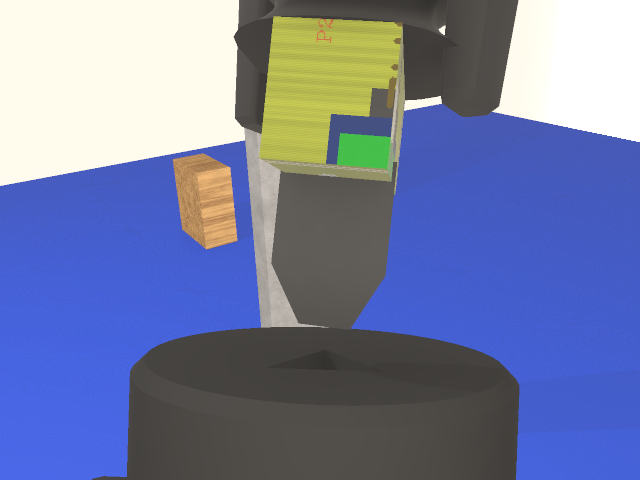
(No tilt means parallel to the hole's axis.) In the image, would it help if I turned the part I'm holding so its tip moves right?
Yes
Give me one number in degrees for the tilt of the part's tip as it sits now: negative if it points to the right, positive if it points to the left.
+4°
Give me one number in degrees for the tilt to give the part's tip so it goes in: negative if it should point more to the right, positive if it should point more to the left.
-4°
